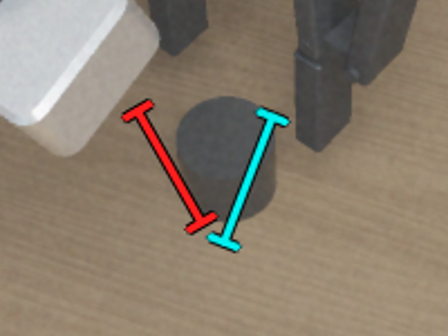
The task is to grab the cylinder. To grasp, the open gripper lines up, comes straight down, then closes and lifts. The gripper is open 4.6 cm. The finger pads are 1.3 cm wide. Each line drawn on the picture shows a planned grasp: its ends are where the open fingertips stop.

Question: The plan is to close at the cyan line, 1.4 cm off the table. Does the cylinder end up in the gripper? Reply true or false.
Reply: true
